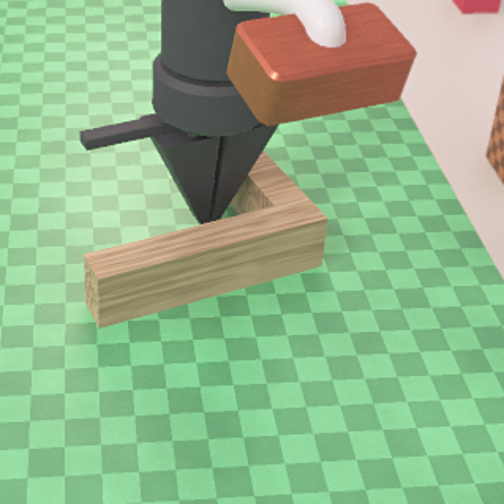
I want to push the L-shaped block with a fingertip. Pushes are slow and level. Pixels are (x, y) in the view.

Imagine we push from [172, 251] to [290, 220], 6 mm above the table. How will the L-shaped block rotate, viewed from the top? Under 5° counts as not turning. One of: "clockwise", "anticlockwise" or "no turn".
no turn
